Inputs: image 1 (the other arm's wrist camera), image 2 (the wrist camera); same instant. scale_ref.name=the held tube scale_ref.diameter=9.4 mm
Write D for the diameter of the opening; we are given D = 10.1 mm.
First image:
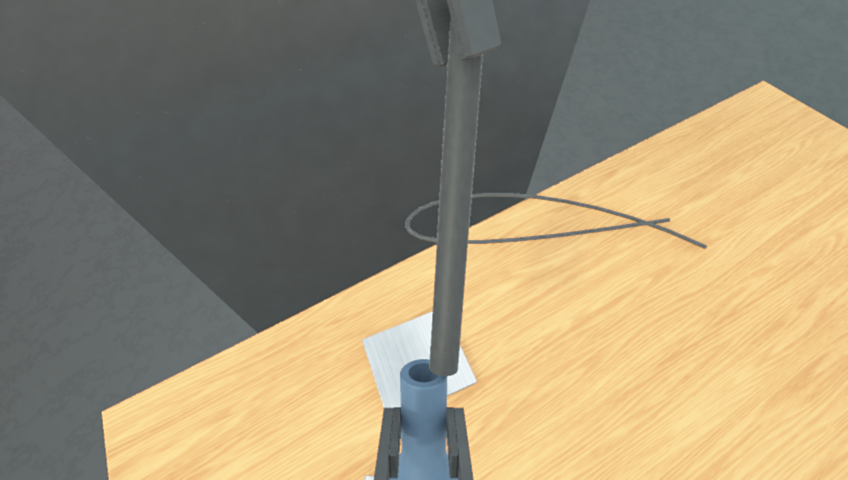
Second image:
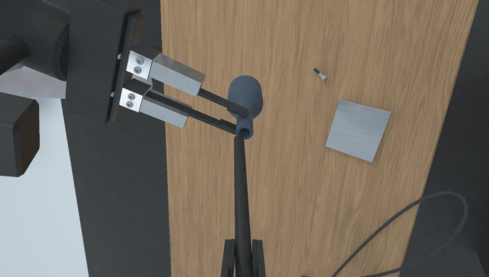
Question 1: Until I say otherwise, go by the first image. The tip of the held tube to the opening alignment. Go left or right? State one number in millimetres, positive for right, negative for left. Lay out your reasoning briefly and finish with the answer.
Tip at [443, 368], opening at [423, 372]
Gap along the axis ≈ 3.3 mm
Pushed straight in, it lands at [443, 377]
Its miss has a component of 19.7 px right
Scale that way ≈ 3.09 px/mm
Offset = 19.7 / 3.09 = 6.4 mm
Answer: -6.4
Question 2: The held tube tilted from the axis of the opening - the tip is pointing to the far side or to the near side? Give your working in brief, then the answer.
Tip at [443, 368]
50 mm back along its center line: [454, 212]
If it were straight, that would be at [446, 215]
The difference has a component of 3.6 px to the far side
At about 0.82 px/mm, that's 3.6 / 0.82 = 4.4 mm
Its tail end leans asin(4.4 / 50) = 5° that way, so its tip points to the near side
Answer: Near side
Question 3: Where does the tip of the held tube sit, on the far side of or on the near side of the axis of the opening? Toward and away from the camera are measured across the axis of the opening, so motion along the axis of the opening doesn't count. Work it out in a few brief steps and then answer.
The first image: tip at [443, 368], opening at [423, 372]
The second image: tip at [238, 139], opening at [244, 132]
Let g be the gap along the axis, d the offset away from the first image's camera, and s the offset to the right in the first image
s ≈ 6.4 mm
In the first image it looks 1.3 mm out along the axis: 0.81 g + 0.59 d - 0.02 s = 1.3
In the second image it looks -4.9 mm across the axis (right is positive): 0.89 d - 0.46 s = -4.9
Solving: g = 3.4 mm, d = -2.2 mm
Answer: Near side
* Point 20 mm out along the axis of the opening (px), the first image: [423, 317]
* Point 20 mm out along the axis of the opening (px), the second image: [244, 146]
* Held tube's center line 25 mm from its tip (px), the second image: [239, 159]
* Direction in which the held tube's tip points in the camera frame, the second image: [-0.04, -0.63, 0.77]
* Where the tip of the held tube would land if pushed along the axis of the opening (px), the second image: [239, 136]
